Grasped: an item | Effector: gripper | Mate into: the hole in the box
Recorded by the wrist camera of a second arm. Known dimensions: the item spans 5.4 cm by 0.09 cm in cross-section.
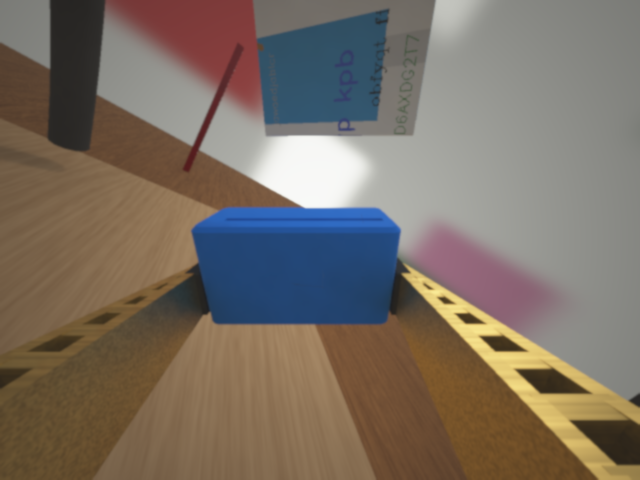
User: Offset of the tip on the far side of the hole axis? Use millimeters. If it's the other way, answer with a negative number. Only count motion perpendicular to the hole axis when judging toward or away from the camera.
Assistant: 8.7

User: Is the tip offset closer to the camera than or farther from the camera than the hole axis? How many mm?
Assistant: 8.7 mm farther

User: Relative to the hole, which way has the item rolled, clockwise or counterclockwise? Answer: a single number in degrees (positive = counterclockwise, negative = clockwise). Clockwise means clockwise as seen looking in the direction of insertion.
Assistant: -25

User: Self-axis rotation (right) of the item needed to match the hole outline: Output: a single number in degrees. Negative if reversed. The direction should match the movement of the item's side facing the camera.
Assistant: 25

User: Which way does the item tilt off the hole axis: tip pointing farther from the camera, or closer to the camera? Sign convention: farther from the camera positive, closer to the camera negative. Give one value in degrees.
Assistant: 3

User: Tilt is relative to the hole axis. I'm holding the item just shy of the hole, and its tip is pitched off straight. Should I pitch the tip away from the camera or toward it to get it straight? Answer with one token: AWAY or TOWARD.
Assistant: TOWARD

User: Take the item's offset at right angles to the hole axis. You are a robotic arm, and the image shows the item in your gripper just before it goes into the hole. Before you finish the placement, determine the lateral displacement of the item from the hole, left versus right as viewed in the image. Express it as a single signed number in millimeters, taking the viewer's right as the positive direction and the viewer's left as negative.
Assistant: +9.1 mm

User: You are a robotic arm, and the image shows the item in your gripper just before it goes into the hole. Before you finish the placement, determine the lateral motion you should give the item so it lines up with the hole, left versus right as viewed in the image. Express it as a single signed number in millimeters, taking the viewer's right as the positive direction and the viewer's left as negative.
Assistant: -9.1 mm

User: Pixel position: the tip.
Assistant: (329, 135)

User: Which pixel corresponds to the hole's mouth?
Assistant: (304, 219)

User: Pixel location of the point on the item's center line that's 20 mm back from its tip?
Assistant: (331, 63)

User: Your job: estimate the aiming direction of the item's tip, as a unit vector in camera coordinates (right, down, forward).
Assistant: [0.00, 0.91, 0.42]

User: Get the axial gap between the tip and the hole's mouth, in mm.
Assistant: 27.3

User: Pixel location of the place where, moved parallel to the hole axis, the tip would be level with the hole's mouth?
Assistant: (328, 213)

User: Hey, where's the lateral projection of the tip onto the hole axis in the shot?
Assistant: (301, 133)
